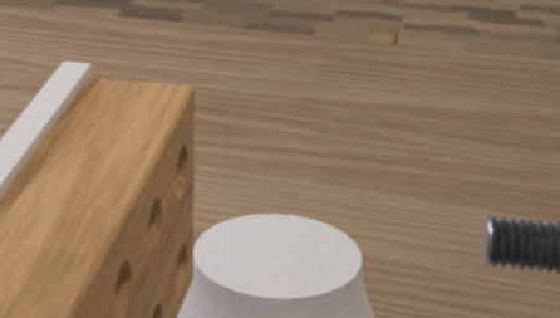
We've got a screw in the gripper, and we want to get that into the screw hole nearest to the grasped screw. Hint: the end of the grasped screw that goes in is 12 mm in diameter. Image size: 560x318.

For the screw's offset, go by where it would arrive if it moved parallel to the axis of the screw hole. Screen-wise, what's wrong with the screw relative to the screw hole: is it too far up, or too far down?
It's too far down on the screen.
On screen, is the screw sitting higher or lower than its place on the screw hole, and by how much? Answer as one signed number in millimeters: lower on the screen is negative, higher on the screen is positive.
-8.8 mm
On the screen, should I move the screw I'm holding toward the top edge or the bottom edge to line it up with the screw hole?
top
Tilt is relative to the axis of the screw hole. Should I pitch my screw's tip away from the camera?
Yes.
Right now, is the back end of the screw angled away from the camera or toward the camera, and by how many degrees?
Away from the camera, 4 degrees
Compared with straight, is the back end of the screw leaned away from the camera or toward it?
Away from the camera
